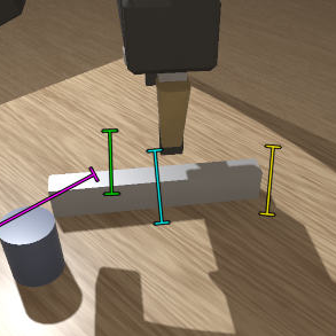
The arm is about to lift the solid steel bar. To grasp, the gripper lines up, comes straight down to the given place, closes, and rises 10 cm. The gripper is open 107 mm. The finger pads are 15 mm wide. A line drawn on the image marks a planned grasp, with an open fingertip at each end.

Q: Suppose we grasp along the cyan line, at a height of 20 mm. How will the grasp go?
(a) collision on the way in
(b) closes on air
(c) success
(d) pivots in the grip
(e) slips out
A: c
